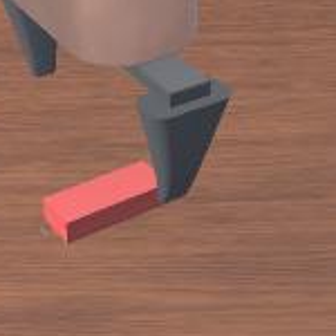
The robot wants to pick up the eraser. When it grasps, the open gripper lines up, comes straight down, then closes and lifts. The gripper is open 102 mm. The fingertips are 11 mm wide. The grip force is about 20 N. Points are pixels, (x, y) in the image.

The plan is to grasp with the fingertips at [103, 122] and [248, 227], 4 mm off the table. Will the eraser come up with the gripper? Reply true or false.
false
